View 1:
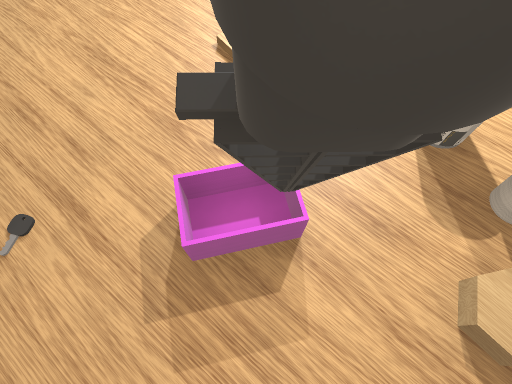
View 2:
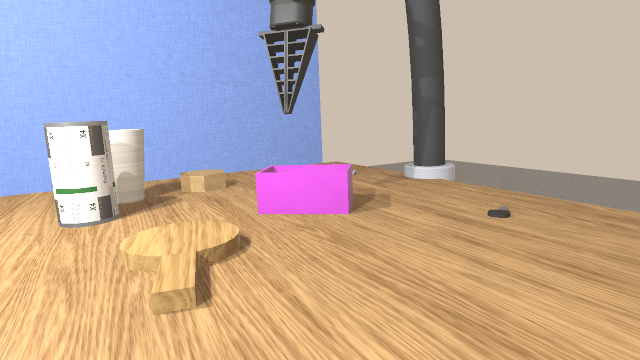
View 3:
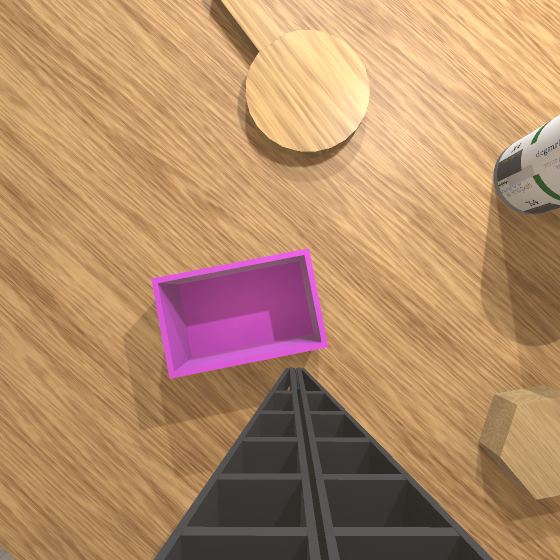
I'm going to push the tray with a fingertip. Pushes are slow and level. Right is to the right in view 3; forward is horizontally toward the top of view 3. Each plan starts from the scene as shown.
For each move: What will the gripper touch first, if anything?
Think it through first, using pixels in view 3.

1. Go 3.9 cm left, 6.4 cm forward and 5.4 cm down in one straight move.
Path of the gripper's tip: (295, 376) to (229, 256)
Height above the table: 12.2 cm to 6.8 cm
Nothing is in the way.
Answer: Nothing

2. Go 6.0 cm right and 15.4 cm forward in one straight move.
Path of the gripper's tip: (295, 376) to (414, 65)
Height above the table: 12.2 cm to 12.2 cm
Nothing is in the way.
Answer: Nothing
